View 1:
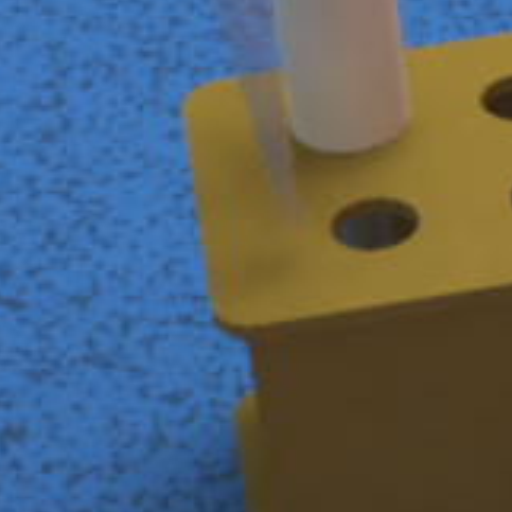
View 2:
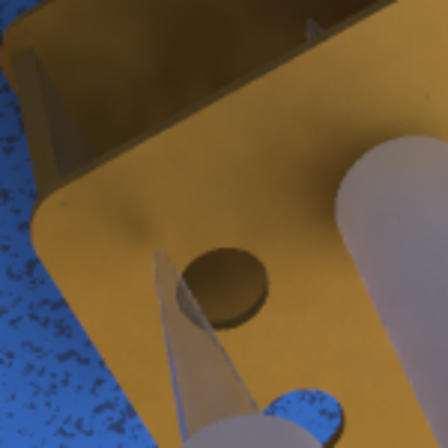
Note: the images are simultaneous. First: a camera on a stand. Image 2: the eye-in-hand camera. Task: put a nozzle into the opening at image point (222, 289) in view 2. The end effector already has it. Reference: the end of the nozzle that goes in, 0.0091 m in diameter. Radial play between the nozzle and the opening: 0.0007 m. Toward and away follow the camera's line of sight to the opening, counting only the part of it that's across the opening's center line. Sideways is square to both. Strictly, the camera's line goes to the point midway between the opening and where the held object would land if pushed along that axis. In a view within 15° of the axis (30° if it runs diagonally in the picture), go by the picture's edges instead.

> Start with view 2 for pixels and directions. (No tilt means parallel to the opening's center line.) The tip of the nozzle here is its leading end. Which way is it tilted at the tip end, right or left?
left
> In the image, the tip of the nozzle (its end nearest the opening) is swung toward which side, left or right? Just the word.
left
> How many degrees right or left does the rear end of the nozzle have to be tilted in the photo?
2° left.
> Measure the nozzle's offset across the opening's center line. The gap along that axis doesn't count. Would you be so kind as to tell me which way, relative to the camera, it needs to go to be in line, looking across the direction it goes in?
Away from the camera
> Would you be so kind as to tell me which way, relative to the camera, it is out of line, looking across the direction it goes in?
Toward the camera
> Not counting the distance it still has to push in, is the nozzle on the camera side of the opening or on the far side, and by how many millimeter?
On the camera side, 9 mm.
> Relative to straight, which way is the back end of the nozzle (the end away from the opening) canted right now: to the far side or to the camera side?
Camera side
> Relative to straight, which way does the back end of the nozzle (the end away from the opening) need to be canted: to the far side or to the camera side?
Far side
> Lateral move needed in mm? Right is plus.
5 mm
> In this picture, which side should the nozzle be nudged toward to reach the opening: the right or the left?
It should be nudged toward the right.
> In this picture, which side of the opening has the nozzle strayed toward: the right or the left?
It has strayed toward the left.
